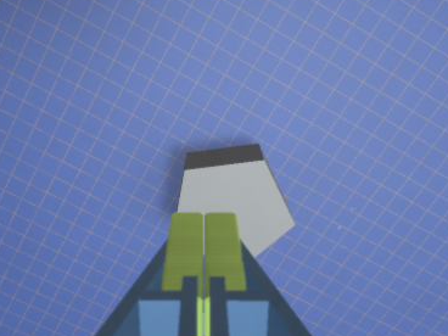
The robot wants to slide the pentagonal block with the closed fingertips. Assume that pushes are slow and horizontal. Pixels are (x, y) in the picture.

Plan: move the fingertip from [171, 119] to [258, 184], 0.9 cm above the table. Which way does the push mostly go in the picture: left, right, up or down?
right

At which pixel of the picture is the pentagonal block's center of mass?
[229, 203]

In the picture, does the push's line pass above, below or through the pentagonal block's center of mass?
Above it

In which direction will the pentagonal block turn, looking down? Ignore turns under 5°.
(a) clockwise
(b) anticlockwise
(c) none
a
